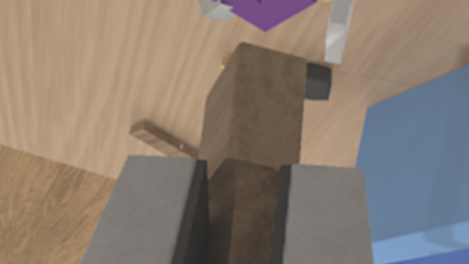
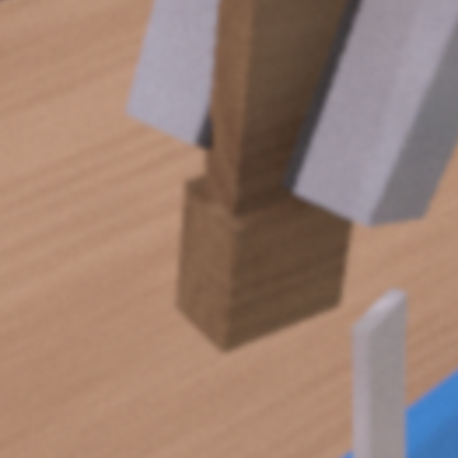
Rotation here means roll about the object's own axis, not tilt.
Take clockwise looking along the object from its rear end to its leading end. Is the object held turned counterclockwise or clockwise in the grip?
clockwise
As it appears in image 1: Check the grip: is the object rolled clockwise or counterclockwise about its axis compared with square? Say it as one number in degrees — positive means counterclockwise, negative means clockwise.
-21
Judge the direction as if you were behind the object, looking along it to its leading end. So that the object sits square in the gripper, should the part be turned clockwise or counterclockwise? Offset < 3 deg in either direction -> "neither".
counterclockwise
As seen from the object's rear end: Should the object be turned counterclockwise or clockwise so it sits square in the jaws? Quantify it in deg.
counterclockwise, 21 deg
